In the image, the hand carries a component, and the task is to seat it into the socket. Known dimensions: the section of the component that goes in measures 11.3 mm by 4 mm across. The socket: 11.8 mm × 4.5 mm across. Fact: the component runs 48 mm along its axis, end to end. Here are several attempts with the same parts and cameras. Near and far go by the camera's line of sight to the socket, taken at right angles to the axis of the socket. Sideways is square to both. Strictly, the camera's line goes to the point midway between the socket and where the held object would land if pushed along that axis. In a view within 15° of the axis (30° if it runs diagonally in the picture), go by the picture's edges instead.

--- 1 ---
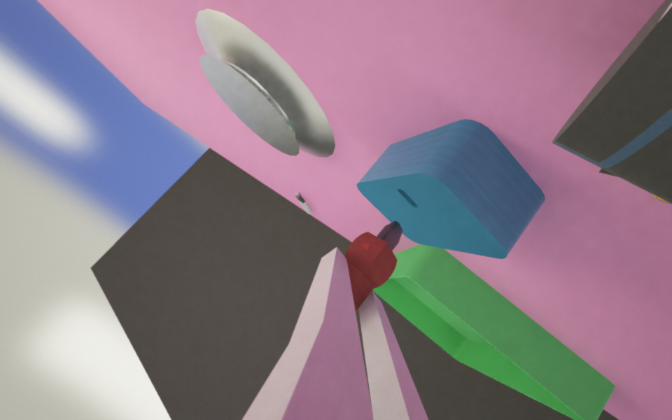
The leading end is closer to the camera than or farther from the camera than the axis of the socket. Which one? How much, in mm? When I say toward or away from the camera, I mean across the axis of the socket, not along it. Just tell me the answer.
closer, 6 mm
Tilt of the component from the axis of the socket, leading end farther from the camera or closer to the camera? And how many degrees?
farther, 2 degrees
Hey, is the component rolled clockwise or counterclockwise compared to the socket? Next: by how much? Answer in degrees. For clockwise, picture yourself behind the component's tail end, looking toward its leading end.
clockwise, 32 degrees
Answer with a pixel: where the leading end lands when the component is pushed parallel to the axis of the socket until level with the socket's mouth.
(419, 200)

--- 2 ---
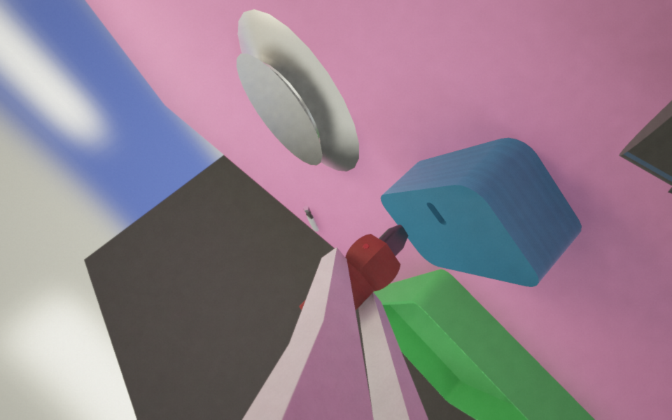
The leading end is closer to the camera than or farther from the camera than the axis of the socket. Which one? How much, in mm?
closer, 3 mm
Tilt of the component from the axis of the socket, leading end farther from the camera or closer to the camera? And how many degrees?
closer, 5 degrees
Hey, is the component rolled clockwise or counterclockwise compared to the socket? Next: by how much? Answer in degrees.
clockwise, 23 degrees
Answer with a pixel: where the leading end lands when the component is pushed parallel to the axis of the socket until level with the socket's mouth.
(430, 203)

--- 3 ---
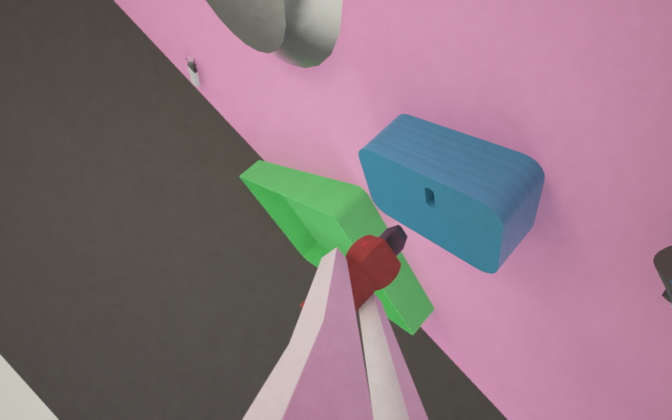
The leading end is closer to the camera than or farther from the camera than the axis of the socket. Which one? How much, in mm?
farther, 1 mm
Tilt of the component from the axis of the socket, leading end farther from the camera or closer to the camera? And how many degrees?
0 degrees
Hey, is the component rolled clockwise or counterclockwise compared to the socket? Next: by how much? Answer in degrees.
counterclockwise, 26 degrees
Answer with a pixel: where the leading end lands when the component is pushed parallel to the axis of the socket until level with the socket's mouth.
(431, 200)

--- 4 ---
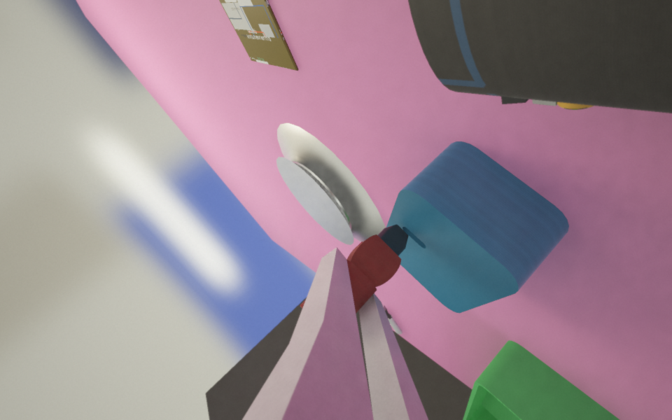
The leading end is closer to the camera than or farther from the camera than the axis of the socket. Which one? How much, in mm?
0 mm
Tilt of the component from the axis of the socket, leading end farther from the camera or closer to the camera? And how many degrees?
farther, 1 degree
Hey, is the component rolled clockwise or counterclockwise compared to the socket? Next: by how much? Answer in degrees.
clockwise, 13 degrees
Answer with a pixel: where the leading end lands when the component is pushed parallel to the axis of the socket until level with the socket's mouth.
(404, 228)

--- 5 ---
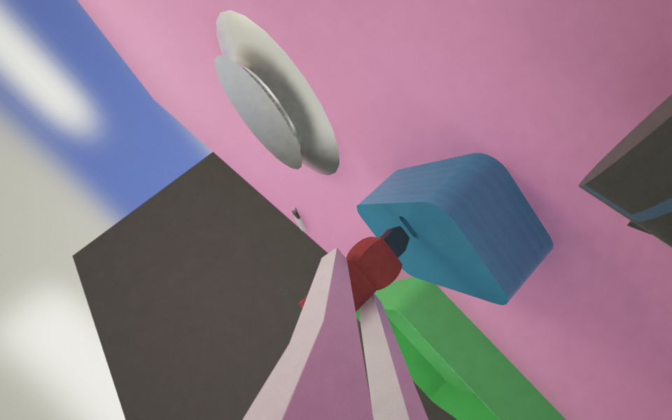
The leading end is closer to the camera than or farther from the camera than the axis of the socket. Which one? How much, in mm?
0 mm
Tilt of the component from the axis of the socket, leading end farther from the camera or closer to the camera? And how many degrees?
0 degrees
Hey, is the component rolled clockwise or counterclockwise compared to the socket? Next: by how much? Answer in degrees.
0 degrees
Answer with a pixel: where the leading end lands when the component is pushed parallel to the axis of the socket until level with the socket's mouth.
(409, 227)

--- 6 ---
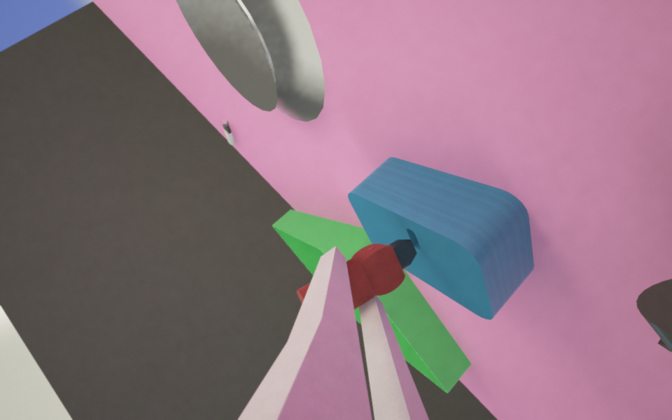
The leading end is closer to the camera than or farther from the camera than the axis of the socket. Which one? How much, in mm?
farther, 1 mm
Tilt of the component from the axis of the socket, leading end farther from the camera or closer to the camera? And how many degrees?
farther, 6 degrees
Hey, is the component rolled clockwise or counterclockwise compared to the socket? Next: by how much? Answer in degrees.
counterclockwise, 26 degrees
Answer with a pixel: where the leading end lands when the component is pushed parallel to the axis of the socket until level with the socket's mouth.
(416, 242)

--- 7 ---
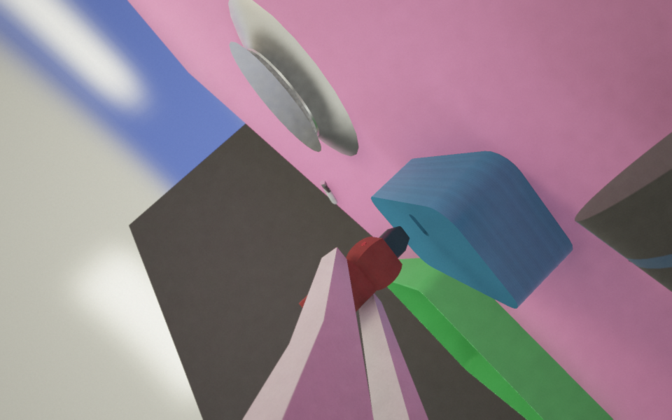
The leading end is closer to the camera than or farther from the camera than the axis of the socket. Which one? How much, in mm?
farther, 3 mm
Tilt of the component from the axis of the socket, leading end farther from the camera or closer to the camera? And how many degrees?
farther, 9 degrees
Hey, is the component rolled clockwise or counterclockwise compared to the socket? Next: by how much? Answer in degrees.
0 degrees
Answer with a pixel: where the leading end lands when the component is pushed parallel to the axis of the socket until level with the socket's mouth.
(414, 222)

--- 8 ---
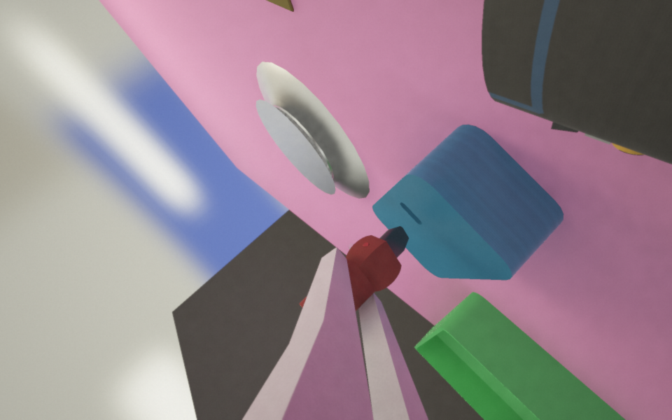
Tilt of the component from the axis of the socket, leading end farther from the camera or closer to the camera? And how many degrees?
farther, 4 degrees
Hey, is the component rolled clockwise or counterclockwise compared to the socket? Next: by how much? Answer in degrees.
clockwise, 29 degrees
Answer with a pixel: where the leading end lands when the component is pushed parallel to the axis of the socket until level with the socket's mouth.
(416, 220)
